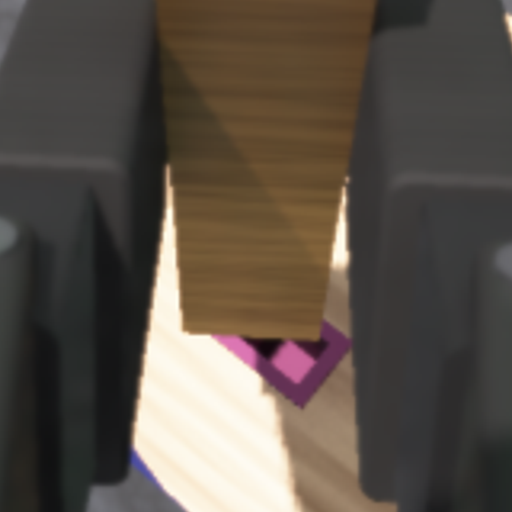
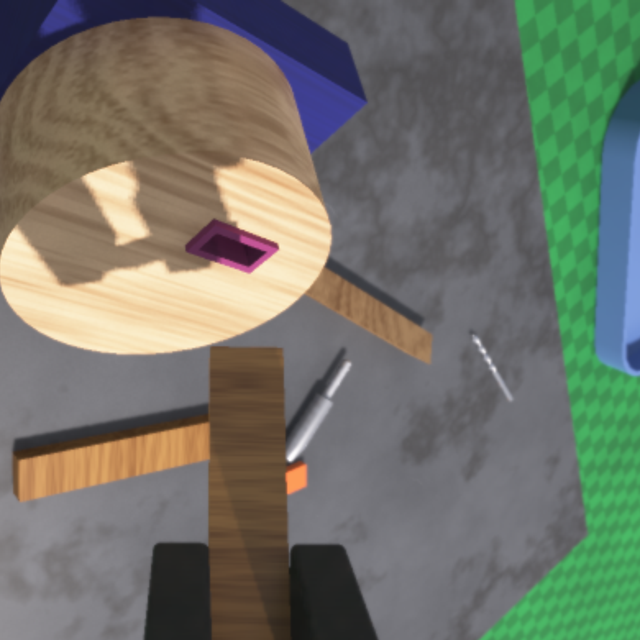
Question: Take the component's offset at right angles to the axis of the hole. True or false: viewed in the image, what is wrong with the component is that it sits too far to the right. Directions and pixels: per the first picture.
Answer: True
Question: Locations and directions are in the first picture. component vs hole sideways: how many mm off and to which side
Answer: 2.7 mm, right
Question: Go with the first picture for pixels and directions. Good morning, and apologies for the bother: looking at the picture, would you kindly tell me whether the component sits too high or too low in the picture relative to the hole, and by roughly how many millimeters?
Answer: Too low, by 5.4 mm
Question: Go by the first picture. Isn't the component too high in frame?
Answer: No
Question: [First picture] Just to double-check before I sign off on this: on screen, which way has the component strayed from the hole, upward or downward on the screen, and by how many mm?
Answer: Downward, 5.4 mm
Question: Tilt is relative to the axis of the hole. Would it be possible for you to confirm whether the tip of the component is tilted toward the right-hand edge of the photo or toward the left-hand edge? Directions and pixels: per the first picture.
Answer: It is tilted toward the left-hand edge.
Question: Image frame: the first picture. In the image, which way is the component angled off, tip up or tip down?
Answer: Tip down
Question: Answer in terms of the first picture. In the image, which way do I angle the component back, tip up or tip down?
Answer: Tip up
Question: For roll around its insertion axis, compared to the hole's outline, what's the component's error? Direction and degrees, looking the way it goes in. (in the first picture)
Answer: Counterclockwise 38°
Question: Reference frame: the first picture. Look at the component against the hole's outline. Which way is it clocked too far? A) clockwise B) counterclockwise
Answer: B
